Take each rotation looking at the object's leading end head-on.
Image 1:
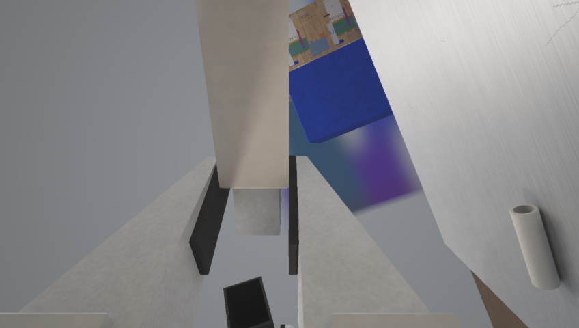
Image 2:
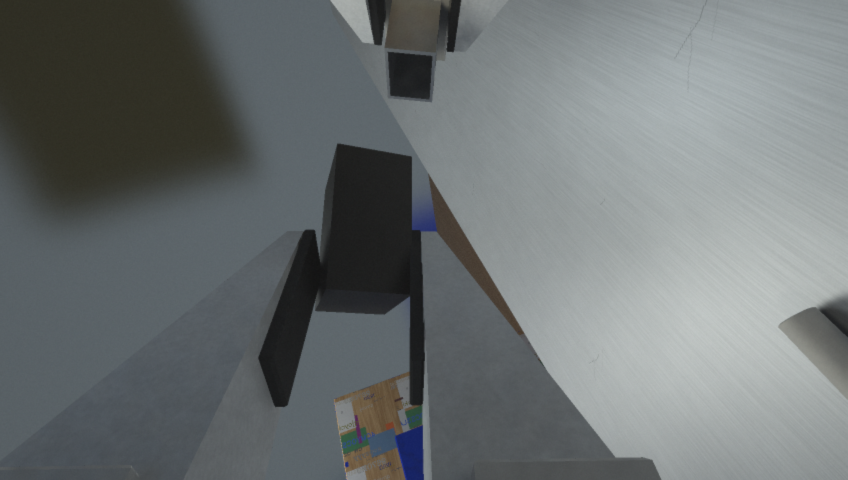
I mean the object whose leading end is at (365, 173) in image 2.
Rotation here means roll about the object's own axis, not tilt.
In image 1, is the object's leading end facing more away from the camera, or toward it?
toward
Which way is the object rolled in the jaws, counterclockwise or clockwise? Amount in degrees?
17° counterclockwise
